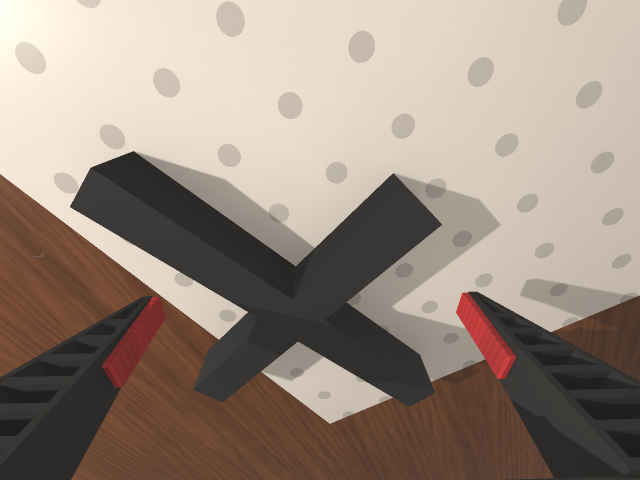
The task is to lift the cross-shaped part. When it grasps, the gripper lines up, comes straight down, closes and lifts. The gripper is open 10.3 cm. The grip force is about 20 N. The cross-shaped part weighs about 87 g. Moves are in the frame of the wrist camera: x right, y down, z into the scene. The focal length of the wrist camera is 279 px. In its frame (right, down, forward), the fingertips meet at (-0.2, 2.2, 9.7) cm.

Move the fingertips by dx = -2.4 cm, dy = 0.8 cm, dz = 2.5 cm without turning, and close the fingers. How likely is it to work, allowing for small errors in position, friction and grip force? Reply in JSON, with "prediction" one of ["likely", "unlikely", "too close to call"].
{"prediction": "likely"}
